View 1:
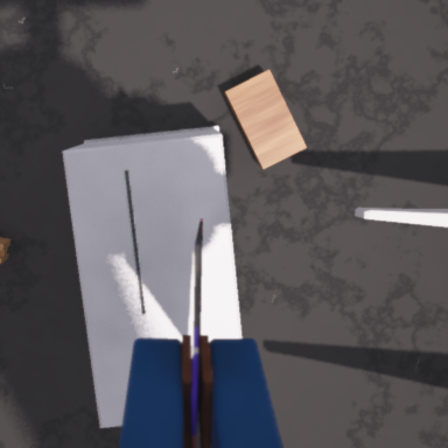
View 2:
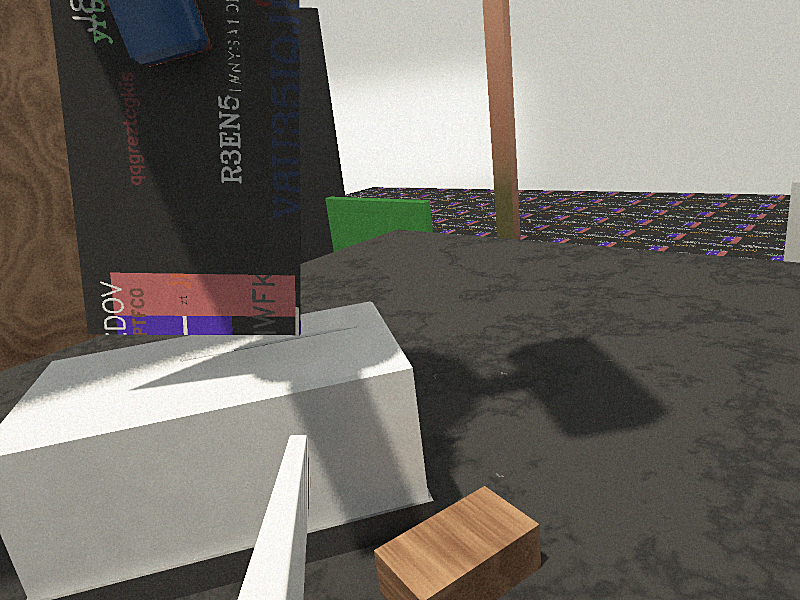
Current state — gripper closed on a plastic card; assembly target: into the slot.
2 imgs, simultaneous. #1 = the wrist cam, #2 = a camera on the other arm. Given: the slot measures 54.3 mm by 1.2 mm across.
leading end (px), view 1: [200, 298]

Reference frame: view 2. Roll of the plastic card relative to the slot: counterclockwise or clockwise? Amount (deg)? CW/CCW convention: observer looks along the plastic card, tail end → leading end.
clockwise, 7°

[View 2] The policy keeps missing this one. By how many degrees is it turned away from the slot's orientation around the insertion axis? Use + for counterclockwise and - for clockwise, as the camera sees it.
-7°
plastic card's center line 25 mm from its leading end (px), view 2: [191, 241]
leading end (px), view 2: [197, 334]
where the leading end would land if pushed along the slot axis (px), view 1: [199, 283]

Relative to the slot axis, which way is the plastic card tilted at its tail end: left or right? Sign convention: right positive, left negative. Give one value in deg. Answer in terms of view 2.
10

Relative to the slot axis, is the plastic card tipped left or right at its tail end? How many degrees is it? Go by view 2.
right, 10°

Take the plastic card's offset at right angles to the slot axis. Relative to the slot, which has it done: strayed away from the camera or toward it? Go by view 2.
toward
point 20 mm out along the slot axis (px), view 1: [128, 260]
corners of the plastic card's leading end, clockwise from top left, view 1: [200, 222], [203, 222], [200, 374], [197, 374]
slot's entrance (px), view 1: [134, 243]
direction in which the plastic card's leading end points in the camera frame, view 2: [-0.05, 0.96, 0.28]
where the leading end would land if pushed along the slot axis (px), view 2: [209, 384]
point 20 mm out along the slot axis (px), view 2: [259, 282]

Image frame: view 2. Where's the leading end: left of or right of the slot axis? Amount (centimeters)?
left, 1.95 cm

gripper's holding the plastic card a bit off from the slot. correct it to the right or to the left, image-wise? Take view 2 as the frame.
to the right
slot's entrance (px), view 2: [271, 342]
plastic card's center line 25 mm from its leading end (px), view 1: [199, 316]

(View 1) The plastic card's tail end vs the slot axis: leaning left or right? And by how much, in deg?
left, 3°
